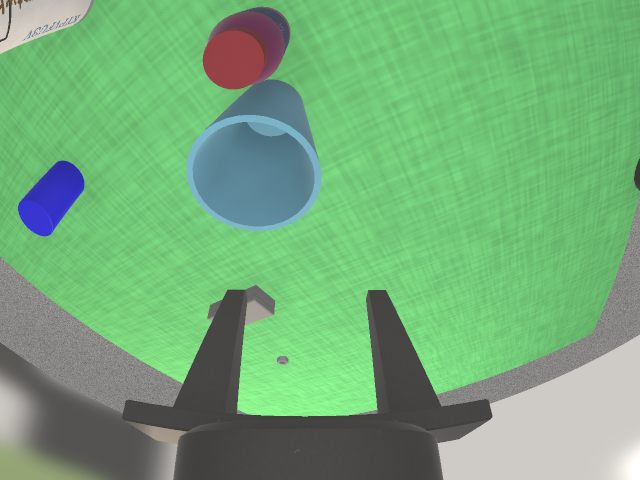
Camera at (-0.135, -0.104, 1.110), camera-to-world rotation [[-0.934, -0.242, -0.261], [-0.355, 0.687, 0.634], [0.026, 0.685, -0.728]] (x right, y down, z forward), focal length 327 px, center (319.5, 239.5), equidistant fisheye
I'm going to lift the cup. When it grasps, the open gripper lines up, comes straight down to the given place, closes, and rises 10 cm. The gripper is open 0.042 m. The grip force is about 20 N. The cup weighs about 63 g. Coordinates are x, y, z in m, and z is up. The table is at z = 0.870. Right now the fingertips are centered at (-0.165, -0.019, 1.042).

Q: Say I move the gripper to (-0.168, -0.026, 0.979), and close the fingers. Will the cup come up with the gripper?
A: No.
